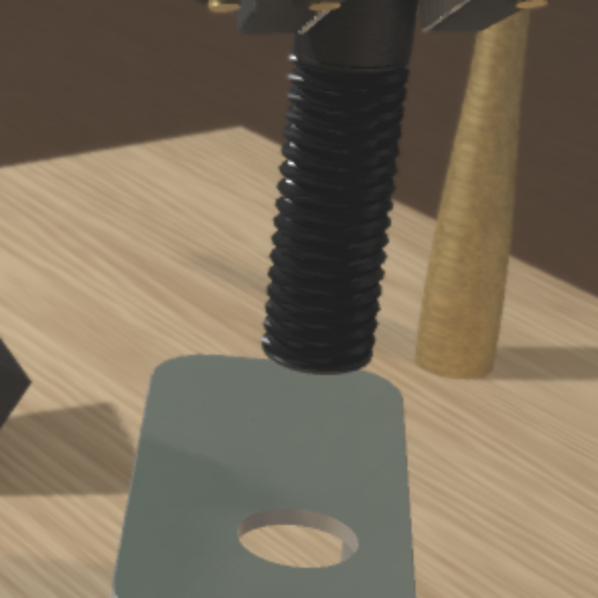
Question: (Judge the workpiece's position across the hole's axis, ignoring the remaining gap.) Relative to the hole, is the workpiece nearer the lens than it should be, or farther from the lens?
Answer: Farther
